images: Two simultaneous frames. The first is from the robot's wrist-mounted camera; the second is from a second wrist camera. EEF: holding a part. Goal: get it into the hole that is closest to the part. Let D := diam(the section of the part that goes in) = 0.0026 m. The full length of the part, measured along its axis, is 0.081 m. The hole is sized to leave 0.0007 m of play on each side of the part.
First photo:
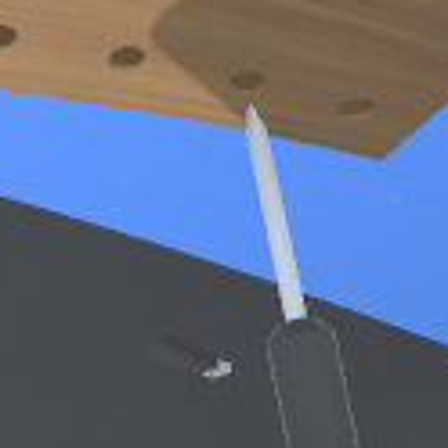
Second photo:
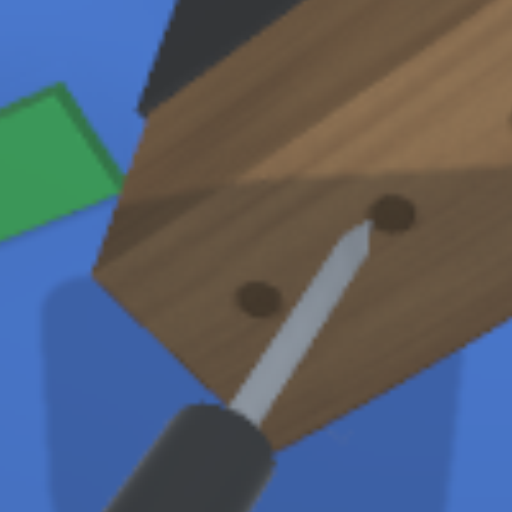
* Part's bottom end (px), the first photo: [250, 104]
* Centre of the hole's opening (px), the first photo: [248, 83]
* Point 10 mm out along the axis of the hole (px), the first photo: [253, 149]
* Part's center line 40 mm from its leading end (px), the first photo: [316, 416]
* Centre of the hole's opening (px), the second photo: [392, 218]
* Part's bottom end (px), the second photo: [368, 222]
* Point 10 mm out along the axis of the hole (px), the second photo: [387, 286]
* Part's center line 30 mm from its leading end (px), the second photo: [222, 446]
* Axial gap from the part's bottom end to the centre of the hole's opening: 1.8 mm
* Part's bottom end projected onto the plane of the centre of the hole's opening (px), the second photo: [370, 210]
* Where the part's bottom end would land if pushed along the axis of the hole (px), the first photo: [249, 93]
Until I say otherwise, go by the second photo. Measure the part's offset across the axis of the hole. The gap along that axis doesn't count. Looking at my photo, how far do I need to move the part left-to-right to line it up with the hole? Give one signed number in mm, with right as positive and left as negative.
+2.0 mm
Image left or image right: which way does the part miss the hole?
Image left
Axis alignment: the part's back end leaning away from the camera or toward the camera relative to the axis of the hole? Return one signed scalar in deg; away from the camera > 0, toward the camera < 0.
2
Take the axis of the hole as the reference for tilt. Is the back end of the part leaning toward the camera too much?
No
